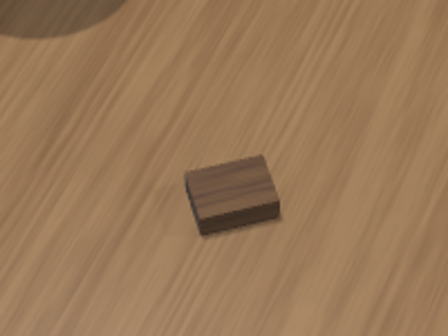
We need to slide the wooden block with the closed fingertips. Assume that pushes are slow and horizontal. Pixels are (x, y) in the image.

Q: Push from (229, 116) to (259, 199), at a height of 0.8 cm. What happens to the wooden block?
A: It slides, and turns clockwise by about 55° (seen from above).
